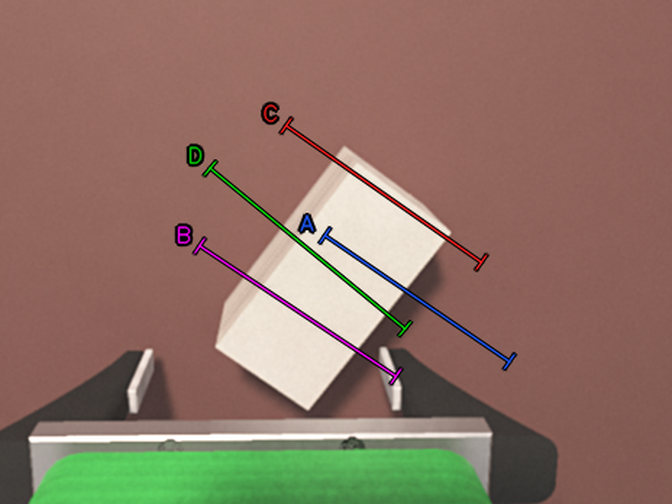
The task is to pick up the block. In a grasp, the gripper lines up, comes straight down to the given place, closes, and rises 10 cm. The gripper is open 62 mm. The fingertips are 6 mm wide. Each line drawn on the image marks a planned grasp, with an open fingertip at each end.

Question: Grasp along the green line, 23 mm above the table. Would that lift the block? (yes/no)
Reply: yes
